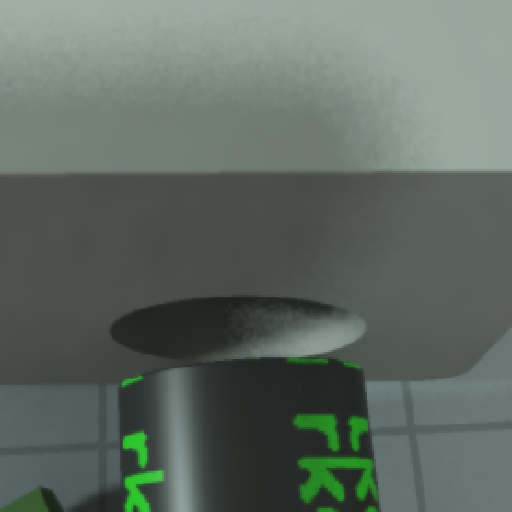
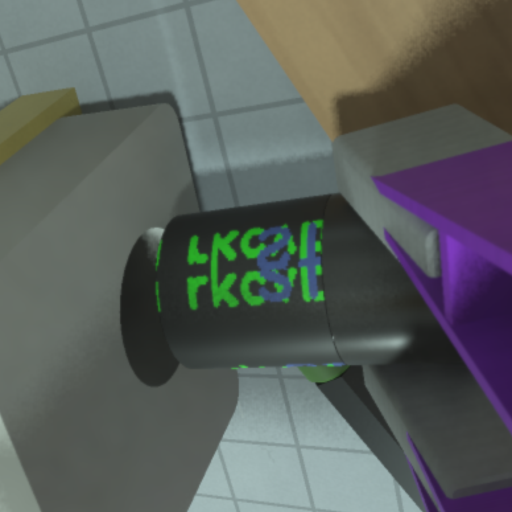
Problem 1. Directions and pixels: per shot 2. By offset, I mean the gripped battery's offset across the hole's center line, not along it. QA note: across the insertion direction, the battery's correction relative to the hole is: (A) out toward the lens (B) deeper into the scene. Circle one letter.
A
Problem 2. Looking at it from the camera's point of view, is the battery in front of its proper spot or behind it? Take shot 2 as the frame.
behind
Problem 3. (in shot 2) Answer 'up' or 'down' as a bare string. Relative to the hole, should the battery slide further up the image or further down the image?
down
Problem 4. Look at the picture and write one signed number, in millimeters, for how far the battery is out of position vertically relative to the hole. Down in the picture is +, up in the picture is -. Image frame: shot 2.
-2.6 mm
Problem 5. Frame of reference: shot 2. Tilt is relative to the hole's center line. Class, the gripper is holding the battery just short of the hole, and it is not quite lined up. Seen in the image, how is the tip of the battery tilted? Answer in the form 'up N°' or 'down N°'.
down 5°
